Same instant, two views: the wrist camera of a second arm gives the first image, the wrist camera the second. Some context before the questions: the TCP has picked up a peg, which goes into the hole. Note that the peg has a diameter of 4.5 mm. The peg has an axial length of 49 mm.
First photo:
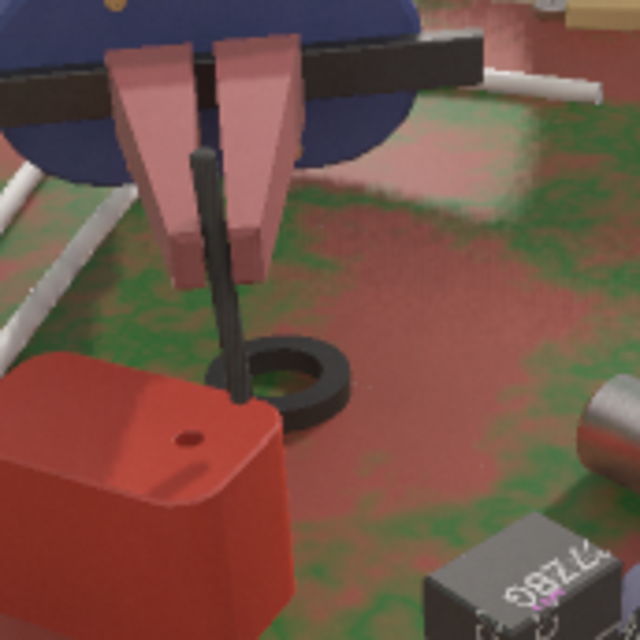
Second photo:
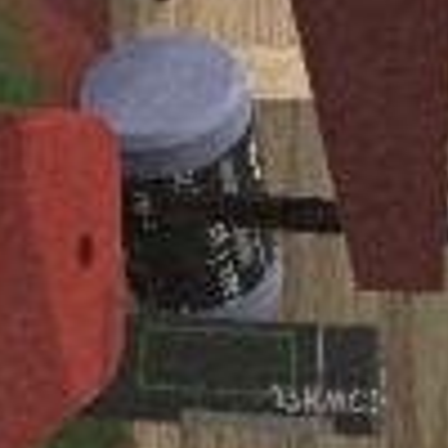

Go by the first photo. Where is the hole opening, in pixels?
[189, 438]
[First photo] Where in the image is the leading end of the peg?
[241, 400]
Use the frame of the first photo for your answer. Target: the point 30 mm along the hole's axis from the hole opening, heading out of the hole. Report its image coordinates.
[171, 295]
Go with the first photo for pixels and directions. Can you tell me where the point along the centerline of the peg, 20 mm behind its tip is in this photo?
[226, 304]
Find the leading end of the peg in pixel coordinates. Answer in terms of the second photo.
[164, 204]
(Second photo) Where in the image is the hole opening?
[86, 254]
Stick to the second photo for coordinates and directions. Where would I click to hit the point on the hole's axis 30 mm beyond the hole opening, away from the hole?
[322, 265]
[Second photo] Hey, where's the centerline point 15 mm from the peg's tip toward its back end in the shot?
[275, 213]
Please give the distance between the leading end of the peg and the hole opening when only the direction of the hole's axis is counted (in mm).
7.5
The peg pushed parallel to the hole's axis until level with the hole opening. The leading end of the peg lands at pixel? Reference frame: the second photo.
[111, 202]
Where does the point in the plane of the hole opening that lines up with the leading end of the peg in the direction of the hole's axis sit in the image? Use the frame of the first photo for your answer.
[245, 435]
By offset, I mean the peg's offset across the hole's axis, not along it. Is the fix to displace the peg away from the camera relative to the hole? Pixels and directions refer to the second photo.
No
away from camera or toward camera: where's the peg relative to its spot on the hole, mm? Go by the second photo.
away from camera, 8.0 mm
